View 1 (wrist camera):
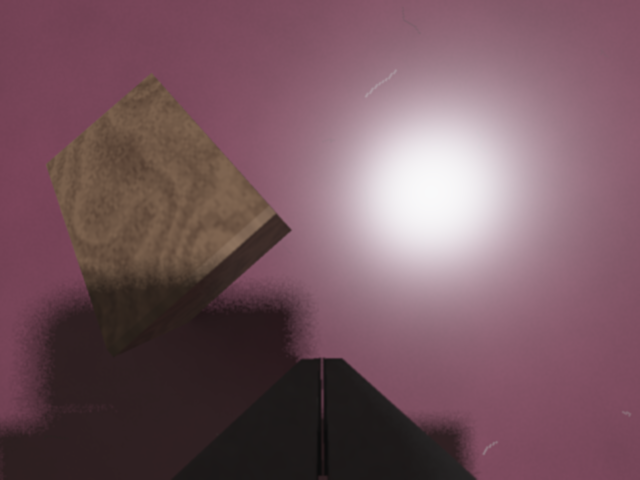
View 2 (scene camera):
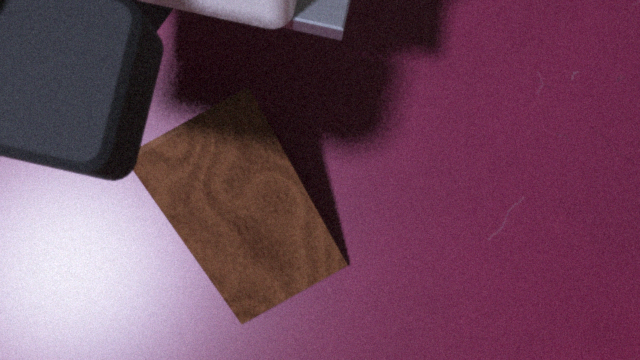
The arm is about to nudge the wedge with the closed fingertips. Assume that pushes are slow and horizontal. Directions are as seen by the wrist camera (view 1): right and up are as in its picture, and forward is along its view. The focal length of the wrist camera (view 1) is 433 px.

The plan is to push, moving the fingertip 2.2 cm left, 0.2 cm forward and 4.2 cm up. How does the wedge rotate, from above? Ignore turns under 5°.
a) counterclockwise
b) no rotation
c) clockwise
a
